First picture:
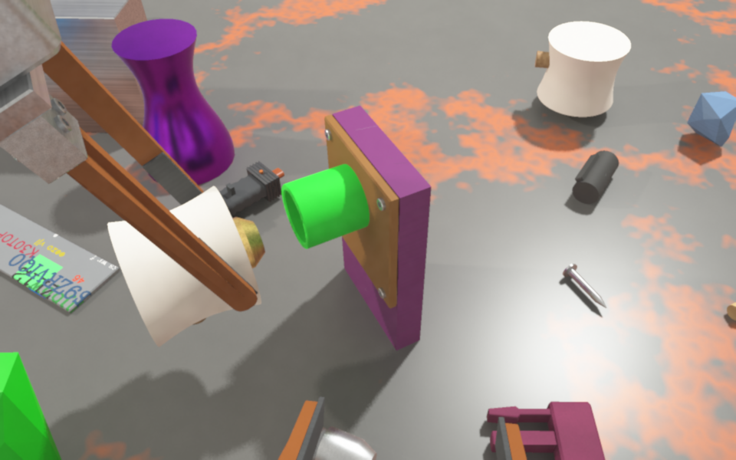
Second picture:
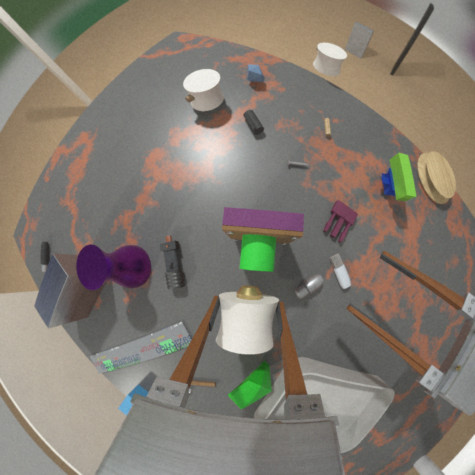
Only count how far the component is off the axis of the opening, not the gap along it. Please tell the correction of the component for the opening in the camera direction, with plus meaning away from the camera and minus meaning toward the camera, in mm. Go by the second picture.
-8.1 mm
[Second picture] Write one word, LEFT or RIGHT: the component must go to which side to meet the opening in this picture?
RIGHT
